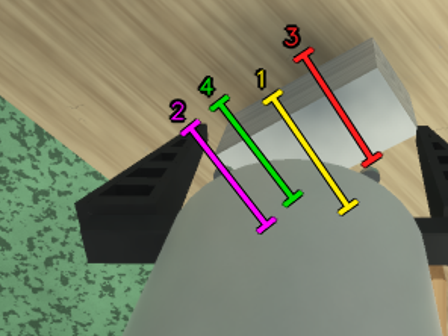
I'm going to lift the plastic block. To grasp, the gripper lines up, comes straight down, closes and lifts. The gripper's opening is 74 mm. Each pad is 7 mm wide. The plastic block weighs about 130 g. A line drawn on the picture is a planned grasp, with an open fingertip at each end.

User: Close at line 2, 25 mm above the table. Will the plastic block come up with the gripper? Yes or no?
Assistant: No
